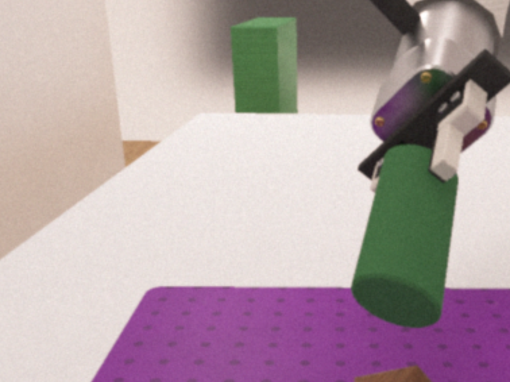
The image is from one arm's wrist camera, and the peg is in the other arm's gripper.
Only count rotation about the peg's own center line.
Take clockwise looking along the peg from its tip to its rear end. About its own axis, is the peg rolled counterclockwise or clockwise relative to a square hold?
Counterclockwise

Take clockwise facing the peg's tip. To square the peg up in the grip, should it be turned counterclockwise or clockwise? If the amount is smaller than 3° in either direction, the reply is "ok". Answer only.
Clockwise
